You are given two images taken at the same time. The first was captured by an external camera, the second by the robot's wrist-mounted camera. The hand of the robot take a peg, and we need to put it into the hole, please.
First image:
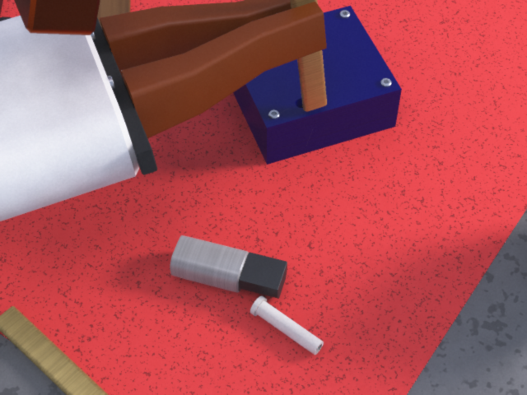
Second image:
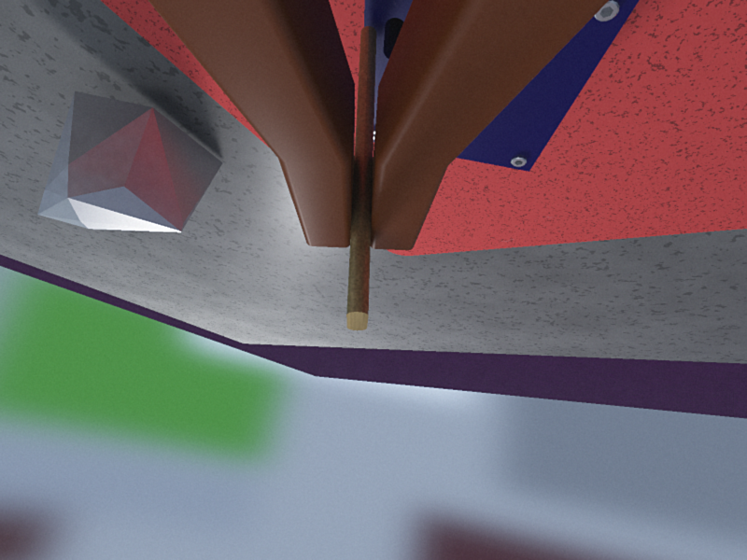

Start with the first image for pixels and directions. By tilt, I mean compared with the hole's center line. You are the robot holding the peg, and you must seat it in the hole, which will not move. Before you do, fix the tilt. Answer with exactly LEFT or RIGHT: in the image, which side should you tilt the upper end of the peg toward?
RIGHT
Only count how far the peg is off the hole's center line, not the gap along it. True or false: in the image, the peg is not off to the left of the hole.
True
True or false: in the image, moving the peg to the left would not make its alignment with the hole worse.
True
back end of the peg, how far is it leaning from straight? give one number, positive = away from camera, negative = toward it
+7°
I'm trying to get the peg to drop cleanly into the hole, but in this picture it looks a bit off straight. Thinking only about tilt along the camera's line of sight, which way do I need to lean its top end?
Toward the camera
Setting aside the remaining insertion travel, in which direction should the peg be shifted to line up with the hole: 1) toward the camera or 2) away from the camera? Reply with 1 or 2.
2
